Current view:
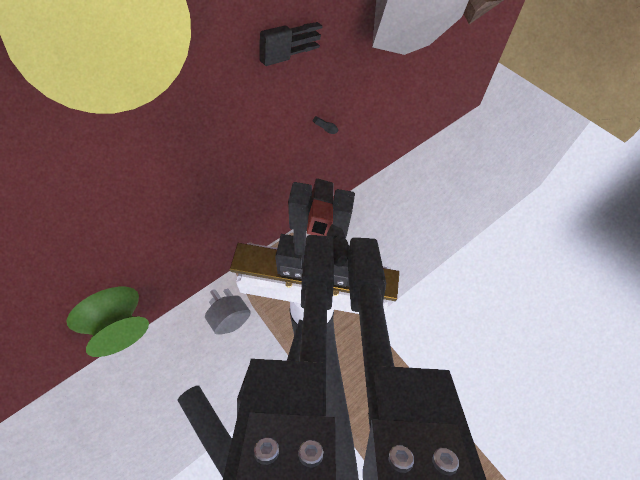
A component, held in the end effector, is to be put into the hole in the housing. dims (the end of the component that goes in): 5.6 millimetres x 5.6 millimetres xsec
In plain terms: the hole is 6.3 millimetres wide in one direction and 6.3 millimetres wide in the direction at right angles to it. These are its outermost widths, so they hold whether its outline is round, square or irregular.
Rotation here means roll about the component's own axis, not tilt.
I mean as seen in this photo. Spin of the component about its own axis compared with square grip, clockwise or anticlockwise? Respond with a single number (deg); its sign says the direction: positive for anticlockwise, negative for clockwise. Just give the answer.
-23

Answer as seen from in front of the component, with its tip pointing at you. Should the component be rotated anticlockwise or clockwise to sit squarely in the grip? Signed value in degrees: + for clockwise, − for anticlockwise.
23

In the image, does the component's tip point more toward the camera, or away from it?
Away
